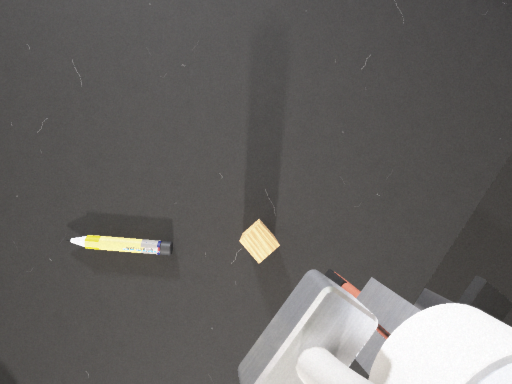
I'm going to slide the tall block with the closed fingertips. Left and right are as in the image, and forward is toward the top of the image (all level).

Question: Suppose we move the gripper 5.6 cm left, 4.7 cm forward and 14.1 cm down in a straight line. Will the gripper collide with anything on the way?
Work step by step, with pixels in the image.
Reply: Path of the gripper's tip: [332, 285] to [253, 212]
Height above the table: 19.5 cm to 5.4 cm
After 10.8 cm, a finger hits the tall block at [275, 240].
Answer: Yes.
